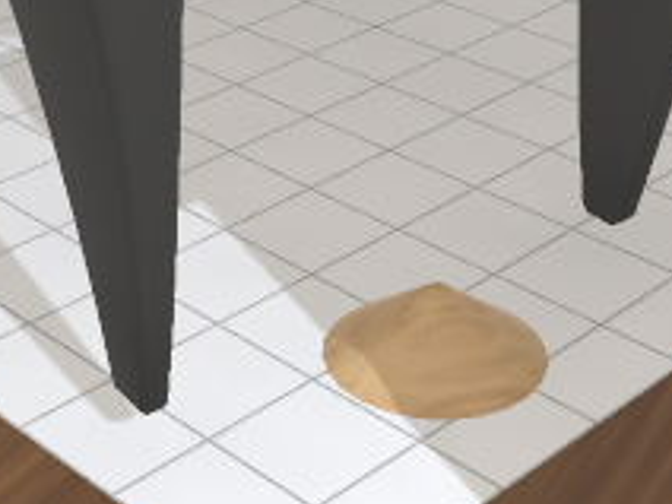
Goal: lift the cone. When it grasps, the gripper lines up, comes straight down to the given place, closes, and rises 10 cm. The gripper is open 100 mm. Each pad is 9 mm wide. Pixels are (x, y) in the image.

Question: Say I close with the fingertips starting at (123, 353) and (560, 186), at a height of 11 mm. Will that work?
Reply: No
